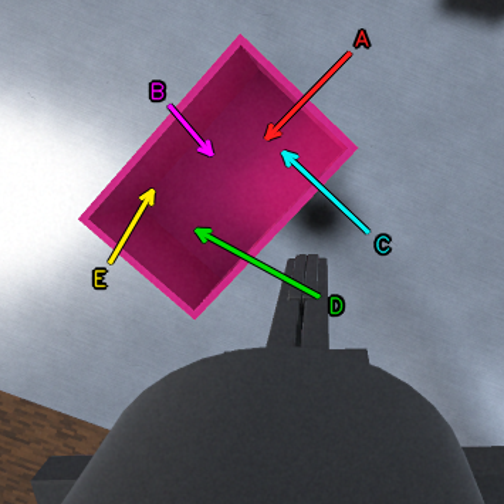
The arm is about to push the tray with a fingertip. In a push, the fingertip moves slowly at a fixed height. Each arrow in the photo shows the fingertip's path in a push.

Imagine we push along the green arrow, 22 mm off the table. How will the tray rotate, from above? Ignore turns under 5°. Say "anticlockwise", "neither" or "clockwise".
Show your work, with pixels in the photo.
The push goes from [318, 296] to [197, 230].
In the photo, it goes mostly left.
The center of mass is at [232, 179].
The push's line passes below the center of mass.
Pushing left, below the center of mass, turns it clockwise.
Answer: clockwise
